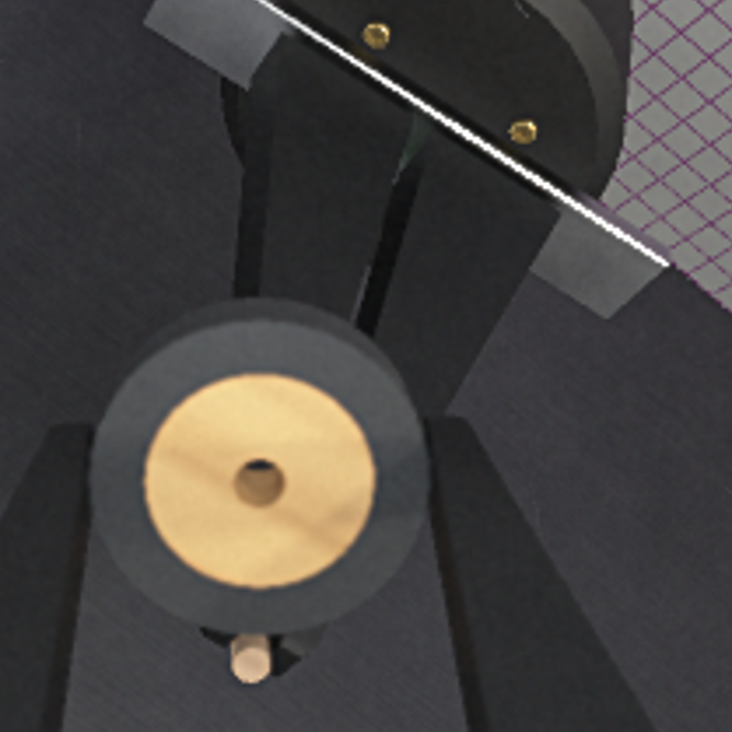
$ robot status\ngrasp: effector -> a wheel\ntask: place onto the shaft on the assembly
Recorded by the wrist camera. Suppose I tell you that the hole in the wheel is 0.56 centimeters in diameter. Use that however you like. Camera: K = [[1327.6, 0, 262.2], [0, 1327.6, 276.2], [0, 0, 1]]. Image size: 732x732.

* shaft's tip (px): [251, 665]
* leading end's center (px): [259, 448]
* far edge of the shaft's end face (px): [254, 682]
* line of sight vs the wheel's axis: 22.3°
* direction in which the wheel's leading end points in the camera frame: [-0.01, -0.26, 0.97]
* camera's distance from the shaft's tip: 17.3 cm
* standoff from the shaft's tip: 8.0 mm
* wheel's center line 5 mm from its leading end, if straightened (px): [261, 465]
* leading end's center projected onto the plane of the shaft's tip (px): [254, 425]
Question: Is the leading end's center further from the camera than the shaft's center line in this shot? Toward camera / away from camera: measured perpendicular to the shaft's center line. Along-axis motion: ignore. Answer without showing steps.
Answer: no
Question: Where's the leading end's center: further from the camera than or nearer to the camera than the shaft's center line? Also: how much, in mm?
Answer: 31.3 mm nearer
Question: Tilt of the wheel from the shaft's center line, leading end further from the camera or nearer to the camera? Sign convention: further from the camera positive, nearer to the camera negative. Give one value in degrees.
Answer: -1.2
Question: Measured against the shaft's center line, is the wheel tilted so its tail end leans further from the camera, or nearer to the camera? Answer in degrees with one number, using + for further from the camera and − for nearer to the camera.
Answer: 1.2
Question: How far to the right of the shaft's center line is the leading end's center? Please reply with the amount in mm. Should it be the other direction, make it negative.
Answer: 4.5
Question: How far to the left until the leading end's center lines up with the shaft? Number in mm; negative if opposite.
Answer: 4.5
